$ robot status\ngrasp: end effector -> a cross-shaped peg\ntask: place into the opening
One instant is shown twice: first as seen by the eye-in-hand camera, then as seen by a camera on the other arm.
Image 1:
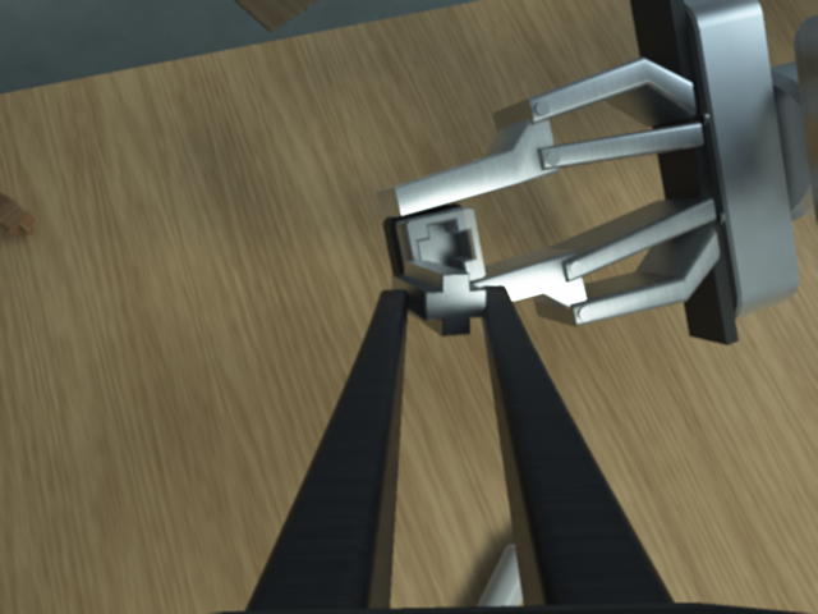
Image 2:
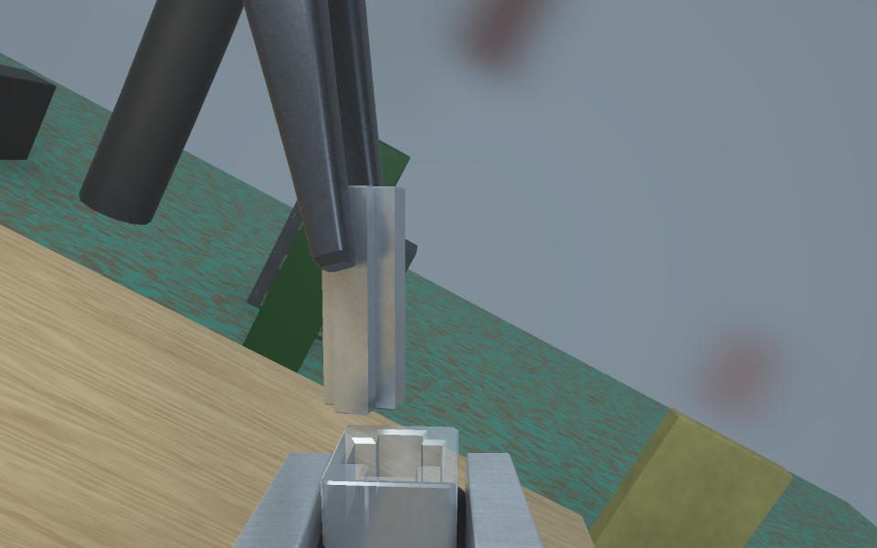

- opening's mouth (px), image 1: [446, 250]
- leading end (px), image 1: [415, 285]
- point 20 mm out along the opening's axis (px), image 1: [471, 253]
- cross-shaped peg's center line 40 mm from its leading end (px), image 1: [455, 304]
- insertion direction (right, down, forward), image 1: [-0.28, -0.12, 0.95]
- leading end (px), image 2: [365, 402]
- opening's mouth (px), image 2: [395, 451]
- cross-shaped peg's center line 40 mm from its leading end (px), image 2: [363, 192]
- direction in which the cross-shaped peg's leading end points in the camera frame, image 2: [-0.01, 0.99, 0.11]
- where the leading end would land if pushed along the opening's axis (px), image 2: [365, 420]
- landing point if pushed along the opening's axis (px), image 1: [412, 284]
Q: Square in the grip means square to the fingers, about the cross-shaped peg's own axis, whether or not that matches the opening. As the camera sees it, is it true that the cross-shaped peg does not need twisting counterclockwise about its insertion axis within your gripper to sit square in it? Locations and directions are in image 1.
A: No
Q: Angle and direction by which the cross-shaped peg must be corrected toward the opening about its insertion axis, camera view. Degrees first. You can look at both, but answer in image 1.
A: 10° counterclockwise
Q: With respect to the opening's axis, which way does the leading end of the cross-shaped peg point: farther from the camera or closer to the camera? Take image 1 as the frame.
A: farther
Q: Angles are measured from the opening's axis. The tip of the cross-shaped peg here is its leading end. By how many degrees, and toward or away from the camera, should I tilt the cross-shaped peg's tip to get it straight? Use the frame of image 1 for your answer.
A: 3 degrees, toward the camera.
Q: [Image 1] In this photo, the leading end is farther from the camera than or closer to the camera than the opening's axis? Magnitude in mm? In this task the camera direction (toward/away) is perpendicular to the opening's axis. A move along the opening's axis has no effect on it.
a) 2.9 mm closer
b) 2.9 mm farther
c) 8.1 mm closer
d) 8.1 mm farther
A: c
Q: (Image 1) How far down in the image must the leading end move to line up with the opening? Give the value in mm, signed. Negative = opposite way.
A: -11.8
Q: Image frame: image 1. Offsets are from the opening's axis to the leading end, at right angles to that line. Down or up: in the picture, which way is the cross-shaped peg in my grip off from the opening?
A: down
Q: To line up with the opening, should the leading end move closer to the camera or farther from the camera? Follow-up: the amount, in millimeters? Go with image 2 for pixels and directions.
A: closer, 13.2 mm
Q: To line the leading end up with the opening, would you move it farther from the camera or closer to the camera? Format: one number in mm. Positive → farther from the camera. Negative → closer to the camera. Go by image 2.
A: -13.2
